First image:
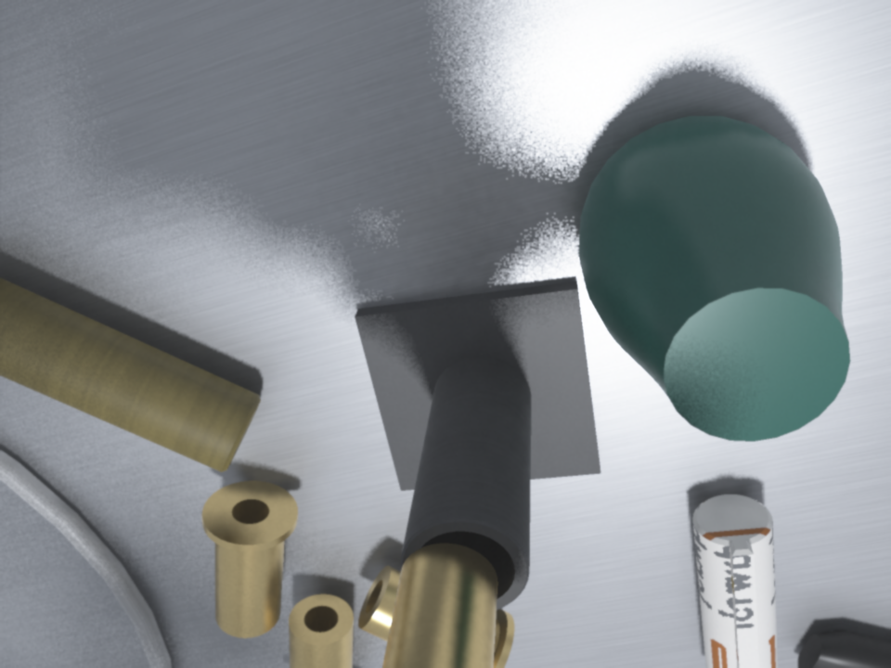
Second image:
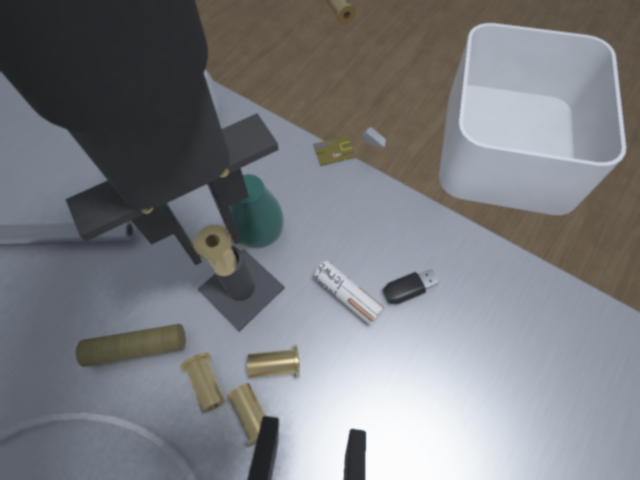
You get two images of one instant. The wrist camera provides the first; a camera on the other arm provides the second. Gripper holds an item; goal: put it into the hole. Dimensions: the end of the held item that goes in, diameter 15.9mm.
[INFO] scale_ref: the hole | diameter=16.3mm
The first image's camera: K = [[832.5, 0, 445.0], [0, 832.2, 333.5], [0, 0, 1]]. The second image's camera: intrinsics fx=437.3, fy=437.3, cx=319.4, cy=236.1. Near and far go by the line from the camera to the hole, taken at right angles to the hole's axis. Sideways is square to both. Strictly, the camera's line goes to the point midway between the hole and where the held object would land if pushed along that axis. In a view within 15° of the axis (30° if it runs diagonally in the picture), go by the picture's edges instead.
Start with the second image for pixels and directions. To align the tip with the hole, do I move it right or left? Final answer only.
right

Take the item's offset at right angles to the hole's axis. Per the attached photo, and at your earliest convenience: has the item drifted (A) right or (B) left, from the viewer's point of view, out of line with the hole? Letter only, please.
B

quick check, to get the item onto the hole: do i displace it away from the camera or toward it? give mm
away from the camera, 2.6 mm
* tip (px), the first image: (449, 580)
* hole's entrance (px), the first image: (464, 569)
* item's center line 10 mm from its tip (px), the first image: (442, 628)
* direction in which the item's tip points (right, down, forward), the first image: [0.10, -0.48, 0.87]
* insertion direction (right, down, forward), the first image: [0.10, -0.48, 0.87]
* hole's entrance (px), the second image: (226, 259)
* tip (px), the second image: (224, 264)
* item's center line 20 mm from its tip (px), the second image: (217, 250)
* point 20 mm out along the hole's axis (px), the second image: (219, 245)
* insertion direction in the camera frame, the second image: [0.02, 0.46, 0.89]
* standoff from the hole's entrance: 0.2 mm
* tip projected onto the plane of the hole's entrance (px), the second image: (225, 264)
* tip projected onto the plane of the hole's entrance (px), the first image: (449, 579)

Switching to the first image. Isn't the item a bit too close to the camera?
No

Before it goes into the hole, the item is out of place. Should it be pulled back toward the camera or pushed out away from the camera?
Pulled back
